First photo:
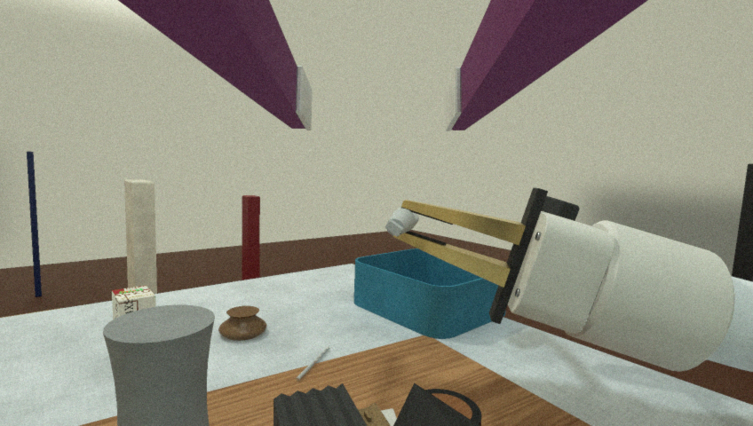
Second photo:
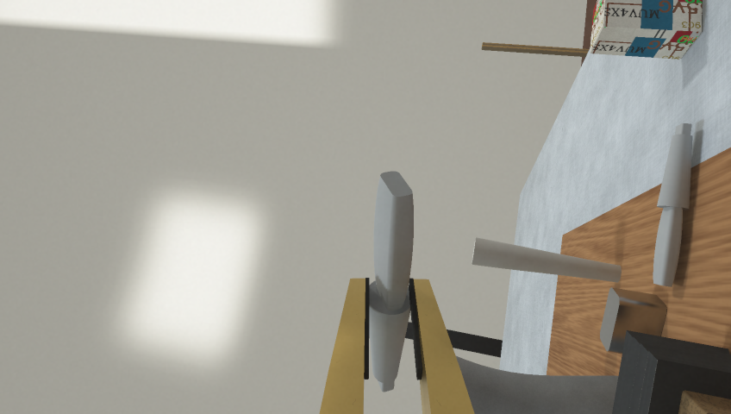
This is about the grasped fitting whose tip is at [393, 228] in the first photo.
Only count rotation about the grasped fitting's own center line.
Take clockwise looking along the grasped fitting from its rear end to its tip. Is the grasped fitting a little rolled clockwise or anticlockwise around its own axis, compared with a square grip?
Anticlockwise
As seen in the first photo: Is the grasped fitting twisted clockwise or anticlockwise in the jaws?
Clockwise
